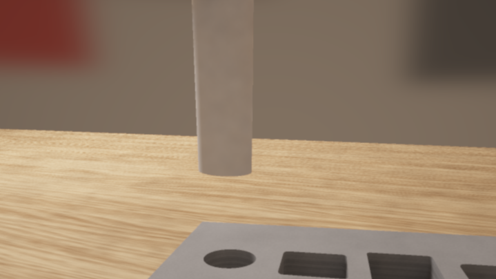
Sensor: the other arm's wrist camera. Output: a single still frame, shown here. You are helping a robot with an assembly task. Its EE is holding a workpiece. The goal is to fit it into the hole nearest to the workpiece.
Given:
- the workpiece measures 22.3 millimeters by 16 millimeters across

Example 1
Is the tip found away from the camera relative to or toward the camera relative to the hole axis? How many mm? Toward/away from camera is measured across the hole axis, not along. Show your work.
Tip at (225, 170), hole at (229, 258)
Gap along the axis ≈ 40.2 mm
Pushed straight in, it lands at (230, 258)
Its miss has a component of 0.1 px toward the camera
Scale that way ≈ 1.07 px/mm
Offset = 0.1 / 1.07 = 0.1 mm
=> 0.1 mm toward

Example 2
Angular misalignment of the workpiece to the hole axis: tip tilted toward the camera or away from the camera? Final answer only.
Away

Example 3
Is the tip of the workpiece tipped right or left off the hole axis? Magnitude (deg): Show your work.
Tip at (225, 170)
50 mm back along its center line: (223, 40)
If it were straight, that would be at (217, 40)
The difference has a component of 5.3 px right
At about 2.73 px/mm, that's 5.3 / 2.73 = 1.9 mm
Its back end leans asin(1.9 / 50) = 2° that way, so its tip points left
=> 2° left

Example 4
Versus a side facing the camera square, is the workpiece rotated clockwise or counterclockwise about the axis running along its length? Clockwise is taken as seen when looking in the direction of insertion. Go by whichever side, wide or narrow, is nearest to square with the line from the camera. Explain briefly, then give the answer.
Across its tip, its midline runs from (199, 169) to (251, 172)
Square to the camera, that would run from (198, 171) to (251, 170)
So it's rolled about 17° clockwise
=> Clockwise

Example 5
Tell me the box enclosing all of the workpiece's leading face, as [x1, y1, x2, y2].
[198, 165, 251, 176]

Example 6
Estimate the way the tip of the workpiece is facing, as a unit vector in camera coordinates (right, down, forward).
[-0.03, 0.95, 0.31]

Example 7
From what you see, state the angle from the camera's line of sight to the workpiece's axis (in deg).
75
